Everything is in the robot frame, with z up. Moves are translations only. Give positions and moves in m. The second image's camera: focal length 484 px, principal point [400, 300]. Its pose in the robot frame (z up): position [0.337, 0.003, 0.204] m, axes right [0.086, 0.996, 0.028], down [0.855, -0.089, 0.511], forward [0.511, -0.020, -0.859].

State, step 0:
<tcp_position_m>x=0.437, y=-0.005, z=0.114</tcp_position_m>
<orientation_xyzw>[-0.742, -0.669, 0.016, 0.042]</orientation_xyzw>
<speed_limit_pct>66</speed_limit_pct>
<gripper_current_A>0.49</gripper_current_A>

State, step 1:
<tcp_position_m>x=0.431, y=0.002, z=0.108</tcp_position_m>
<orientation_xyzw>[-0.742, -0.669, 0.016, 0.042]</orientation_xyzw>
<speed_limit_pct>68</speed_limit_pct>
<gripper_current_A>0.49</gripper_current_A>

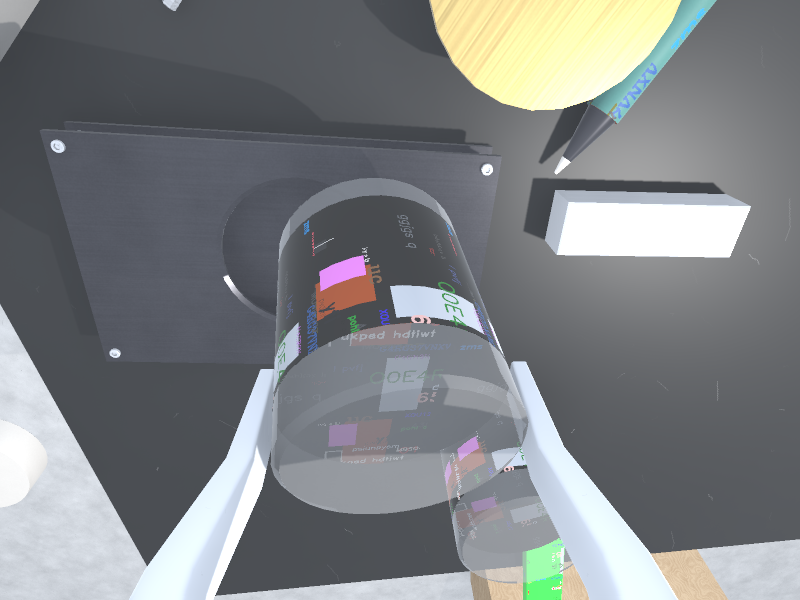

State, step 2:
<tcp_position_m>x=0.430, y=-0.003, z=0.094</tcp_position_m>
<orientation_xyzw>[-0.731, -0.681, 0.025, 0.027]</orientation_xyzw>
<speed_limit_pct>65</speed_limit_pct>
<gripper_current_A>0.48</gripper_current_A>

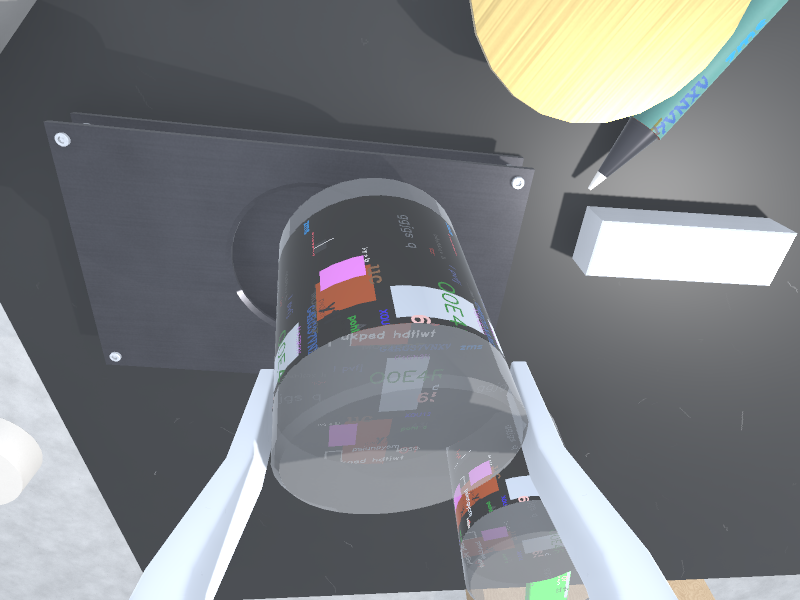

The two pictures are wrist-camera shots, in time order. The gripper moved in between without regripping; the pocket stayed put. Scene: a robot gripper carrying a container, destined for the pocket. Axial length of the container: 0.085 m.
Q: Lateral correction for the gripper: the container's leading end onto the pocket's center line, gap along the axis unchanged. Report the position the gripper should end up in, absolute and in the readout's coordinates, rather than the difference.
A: x=0.443, y=-0.028, z=0.094
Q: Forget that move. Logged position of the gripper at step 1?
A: x=0.431, y=0.002, z=0.108
